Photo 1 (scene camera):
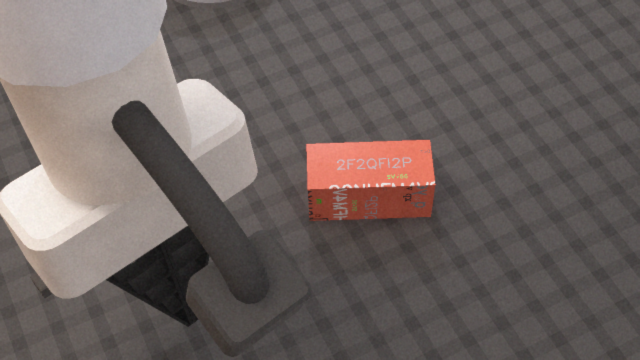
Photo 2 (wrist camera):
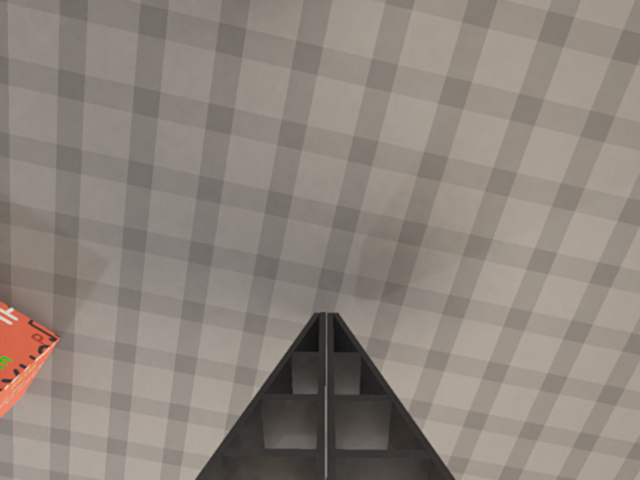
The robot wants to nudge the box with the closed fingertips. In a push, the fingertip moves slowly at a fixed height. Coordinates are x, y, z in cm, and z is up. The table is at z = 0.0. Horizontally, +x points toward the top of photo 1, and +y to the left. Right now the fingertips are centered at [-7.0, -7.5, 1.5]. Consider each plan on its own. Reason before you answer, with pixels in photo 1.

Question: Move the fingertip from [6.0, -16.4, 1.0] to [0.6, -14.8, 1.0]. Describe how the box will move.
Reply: Center of mass: [369, 180]
Path: [358, 109] to [331, 188]
Looking along the push, its line passes 1.9 cm right of the center of mass.
Pushing on the right turns it counterclockwise.
Answer: It slides, and turns counterclockwise by about 35° (seen from above).

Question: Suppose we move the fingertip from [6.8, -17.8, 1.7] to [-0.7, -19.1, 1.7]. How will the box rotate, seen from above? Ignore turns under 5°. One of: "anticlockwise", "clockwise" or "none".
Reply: Center of mass: [369, 180]
Path: [382, 91] to [413, 200]
Looking along the push, its line passes 2.0 cm left of the center of mass.
Pushing on the left turns it clockwise.
Answer: clockwise
